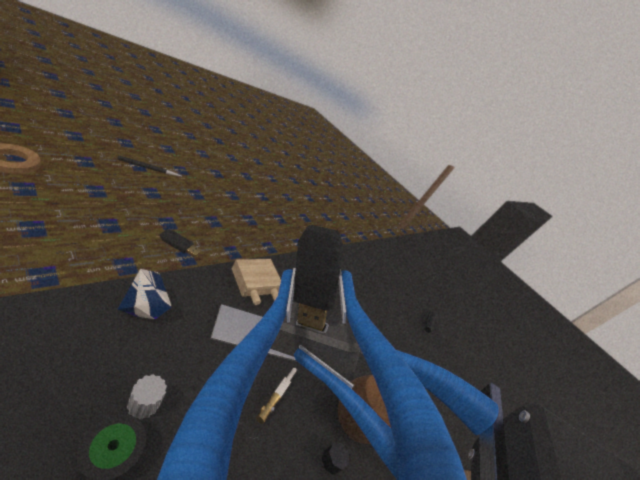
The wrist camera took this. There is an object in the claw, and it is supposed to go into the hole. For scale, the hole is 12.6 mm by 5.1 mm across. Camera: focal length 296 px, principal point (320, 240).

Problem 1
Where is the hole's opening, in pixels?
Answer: (312, 324)
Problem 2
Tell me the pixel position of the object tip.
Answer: (311, 323)
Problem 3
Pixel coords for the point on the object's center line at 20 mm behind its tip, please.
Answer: (315, 286)
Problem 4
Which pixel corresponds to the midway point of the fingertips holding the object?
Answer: (317, 273)
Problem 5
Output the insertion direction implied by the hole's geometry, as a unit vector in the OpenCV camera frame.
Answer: [-0.12, 0.89, 0.44]
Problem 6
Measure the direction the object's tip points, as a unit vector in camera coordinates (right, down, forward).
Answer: [-0.11, 0.89, 0.44]
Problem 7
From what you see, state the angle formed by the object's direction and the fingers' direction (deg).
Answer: 89
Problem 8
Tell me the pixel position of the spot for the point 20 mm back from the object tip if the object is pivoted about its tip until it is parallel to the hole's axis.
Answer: (316, 286)
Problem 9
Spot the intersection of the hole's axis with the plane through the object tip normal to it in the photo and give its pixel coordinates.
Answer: (312, 320)
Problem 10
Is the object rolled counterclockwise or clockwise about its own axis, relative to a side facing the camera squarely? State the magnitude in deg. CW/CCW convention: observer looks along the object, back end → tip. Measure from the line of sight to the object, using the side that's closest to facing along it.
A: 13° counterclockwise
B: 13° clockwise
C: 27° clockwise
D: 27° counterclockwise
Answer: B
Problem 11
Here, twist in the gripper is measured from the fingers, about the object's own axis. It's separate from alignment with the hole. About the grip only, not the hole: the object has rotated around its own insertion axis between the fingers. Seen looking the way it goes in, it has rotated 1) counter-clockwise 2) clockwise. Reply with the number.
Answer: 2
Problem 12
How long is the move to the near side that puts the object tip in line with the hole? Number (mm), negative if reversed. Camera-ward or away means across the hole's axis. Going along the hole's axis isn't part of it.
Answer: -1.7
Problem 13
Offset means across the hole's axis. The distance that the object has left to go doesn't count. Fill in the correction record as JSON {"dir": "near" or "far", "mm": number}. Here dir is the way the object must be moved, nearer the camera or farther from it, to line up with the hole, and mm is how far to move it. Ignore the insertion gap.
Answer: {"dir": "far", "mm": 1.7}
